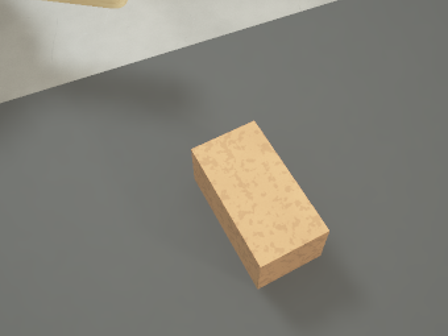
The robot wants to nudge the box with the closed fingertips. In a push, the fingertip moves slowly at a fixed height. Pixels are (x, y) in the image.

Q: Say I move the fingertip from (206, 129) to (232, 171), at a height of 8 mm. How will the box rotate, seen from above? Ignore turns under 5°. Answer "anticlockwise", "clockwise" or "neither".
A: neither

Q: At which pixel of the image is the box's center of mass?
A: (255, 202)
